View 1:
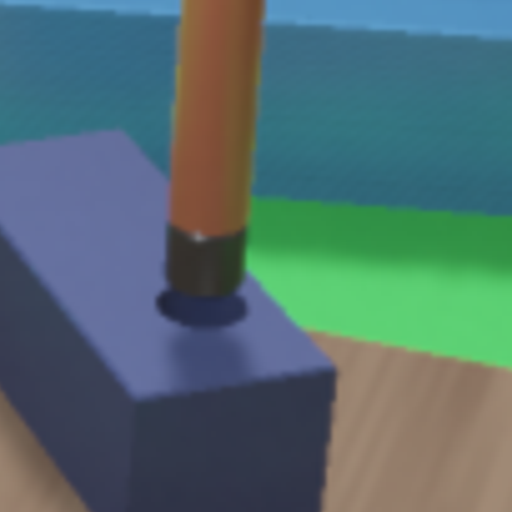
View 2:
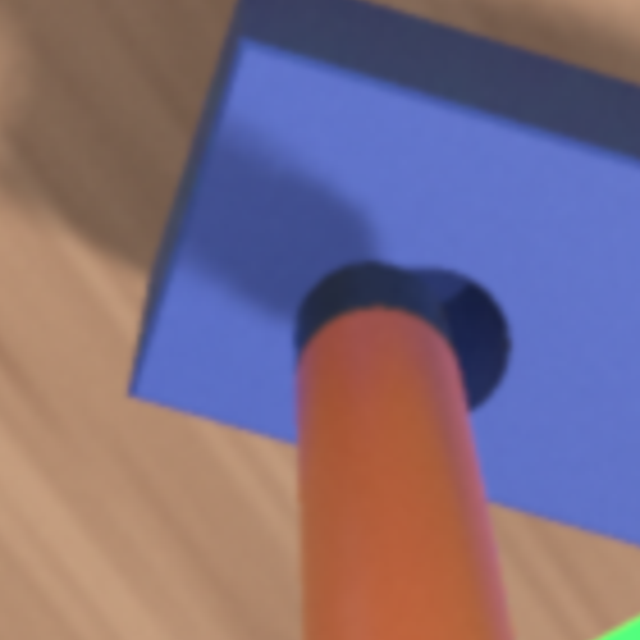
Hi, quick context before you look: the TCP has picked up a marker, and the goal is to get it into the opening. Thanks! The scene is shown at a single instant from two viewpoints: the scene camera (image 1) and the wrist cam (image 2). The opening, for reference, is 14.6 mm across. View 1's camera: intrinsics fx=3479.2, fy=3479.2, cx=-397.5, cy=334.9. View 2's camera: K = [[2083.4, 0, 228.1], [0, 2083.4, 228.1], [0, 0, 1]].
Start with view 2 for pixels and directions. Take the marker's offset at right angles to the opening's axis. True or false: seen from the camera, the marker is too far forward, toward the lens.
True

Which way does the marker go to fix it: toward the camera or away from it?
Away from the camera, 5.5 mm.

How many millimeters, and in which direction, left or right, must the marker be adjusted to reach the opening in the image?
4.3 mm, right

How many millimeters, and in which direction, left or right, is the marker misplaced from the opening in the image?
4.3 mm, left

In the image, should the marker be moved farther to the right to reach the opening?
Yes
